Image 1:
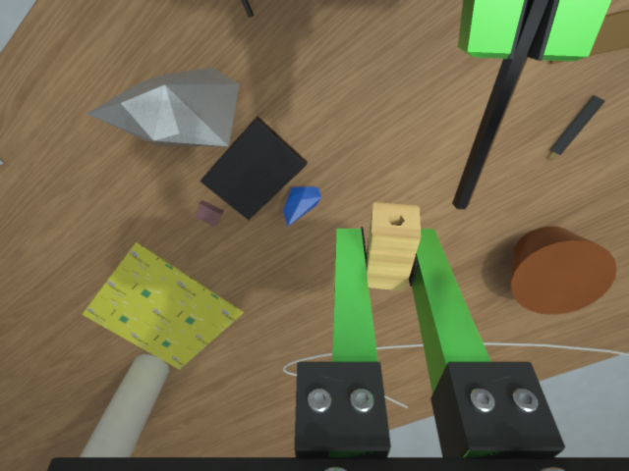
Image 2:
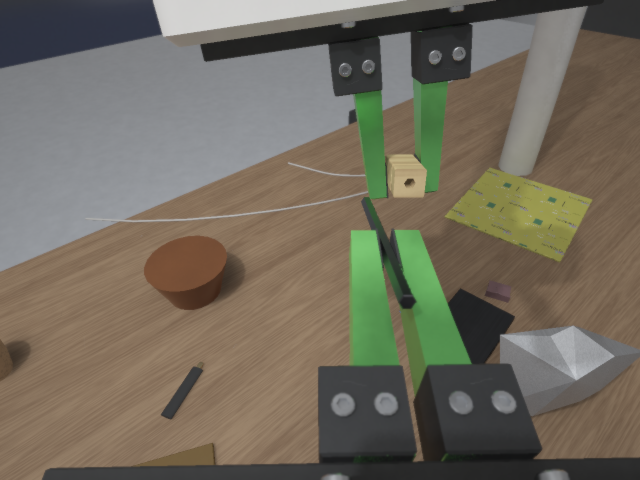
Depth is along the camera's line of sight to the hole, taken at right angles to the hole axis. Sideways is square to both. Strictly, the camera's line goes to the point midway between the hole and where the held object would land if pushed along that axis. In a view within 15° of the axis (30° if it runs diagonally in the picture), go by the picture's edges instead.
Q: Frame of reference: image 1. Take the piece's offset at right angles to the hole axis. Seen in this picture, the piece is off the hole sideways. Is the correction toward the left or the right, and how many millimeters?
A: Toward the left, 13.8 mm

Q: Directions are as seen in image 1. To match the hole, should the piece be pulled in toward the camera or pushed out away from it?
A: Pulled in

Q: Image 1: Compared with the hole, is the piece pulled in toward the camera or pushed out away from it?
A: Pushed out

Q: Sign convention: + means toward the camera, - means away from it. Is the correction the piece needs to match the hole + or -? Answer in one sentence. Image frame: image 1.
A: The correction is +.

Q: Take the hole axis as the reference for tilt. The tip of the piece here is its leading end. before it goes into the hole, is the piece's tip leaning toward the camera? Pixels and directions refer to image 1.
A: no

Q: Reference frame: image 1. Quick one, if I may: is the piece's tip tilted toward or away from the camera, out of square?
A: Away
